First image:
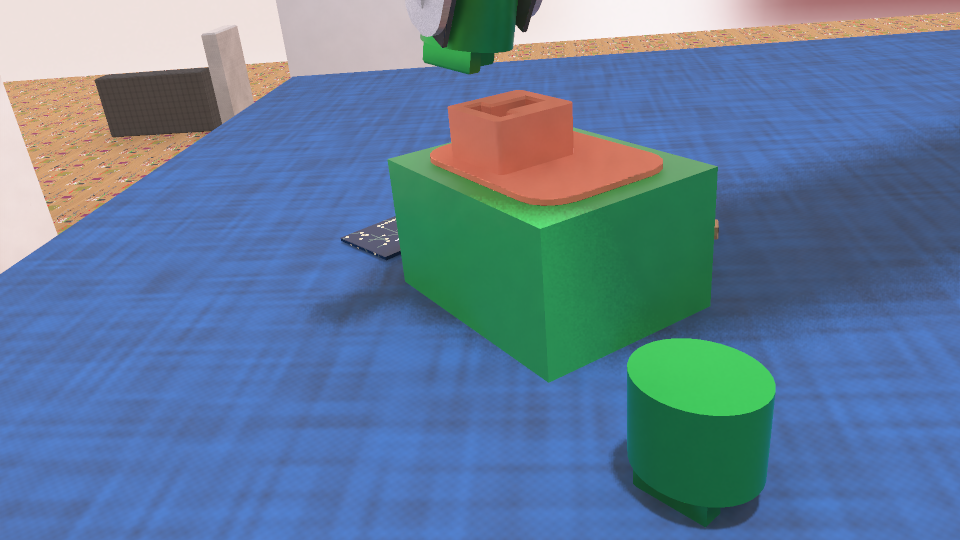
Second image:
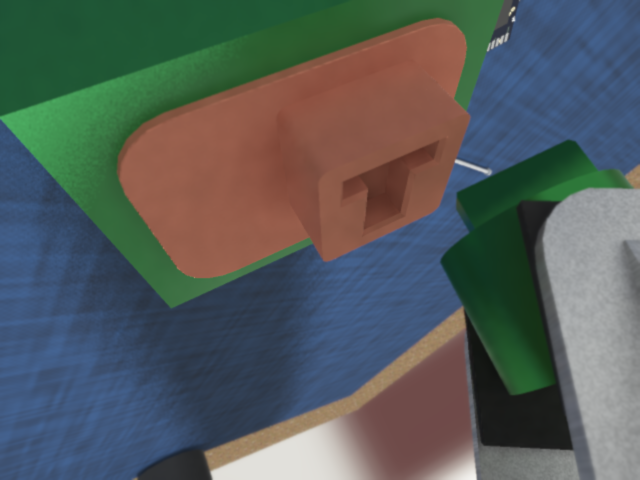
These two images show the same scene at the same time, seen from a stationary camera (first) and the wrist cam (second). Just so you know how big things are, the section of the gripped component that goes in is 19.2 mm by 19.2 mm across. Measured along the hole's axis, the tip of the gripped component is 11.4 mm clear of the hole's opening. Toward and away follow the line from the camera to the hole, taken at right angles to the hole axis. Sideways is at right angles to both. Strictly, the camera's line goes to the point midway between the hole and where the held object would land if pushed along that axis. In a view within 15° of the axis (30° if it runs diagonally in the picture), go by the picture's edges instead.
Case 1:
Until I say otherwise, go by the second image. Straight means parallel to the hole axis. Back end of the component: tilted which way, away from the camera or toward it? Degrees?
Away from the camera, 2°
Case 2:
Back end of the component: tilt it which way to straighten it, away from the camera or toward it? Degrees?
Toward the camera, 2°
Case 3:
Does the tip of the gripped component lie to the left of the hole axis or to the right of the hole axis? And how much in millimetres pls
Right, 16 mm
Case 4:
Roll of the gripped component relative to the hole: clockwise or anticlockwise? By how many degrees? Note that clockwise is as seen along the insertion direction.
Anticlockwise, 18°
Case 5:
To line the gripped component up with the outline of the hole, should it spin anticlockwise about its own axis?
No
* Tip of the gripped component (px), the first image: (464, 65)
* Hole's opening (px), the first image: (508, 104)
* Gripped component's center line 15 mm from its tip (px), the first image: (468, 16)
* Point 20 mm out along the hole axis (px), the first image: (504, 38)
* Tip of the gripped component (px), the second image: (504, 189)
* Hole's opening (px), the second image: (389, 196)
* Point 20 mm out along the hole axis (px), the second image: (452, 280)
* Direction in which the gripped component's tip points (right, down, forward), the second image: [-0.35, -0.85, 0.39]
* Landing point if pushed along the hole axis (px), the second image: (464, 147)
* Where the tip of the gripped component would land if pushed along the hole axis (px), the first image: (468, 100)
